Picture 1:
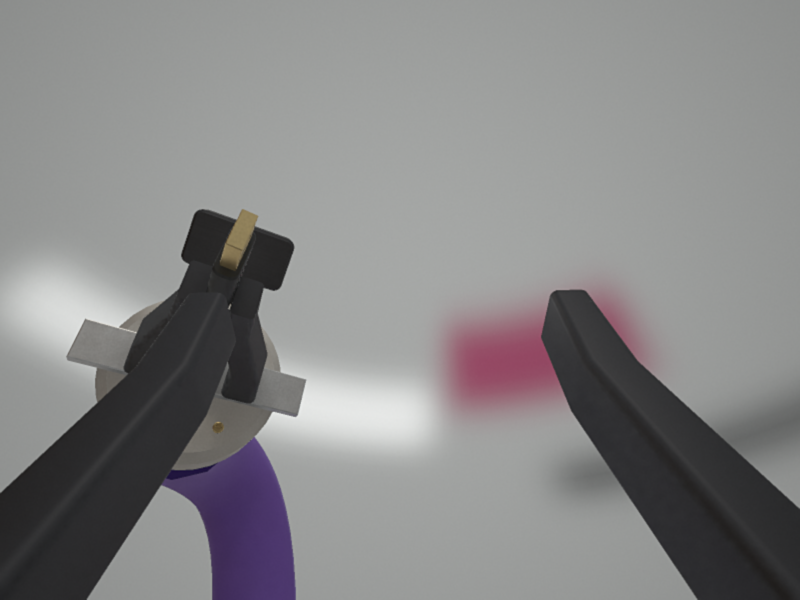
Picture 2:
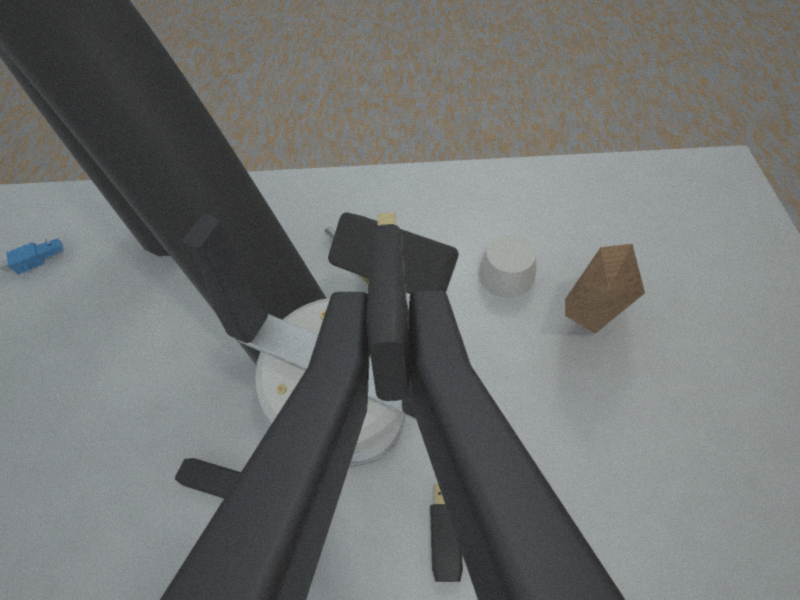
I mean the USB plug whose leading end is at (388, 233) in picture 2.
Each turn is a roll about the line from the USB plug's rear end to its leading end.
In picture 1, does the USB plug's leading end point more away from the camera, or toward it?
toward
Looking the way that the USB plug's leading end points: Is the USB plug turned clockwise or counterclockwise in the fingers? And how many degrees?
counterclockwise, 4°
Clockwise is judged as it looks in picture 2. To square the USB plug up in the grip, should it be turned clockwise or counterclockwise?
clockwise
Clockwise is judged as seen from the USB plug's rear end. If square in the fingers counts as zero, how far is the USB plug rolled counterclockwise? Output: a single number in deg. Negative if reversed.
4
